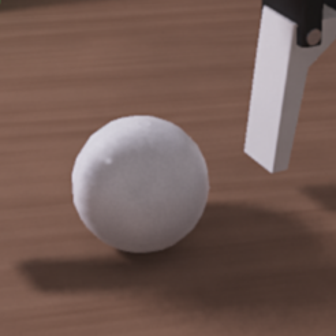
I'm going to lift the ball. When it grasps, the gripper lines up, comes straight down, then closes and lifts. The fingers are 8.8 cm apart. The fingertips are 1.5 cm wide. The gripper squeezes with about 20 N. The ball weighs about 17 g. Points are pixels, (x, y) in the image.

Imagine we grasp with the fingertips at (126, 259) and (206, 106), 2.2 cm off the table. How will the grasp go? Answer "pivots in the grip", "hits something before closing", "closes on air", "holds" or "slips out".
holds
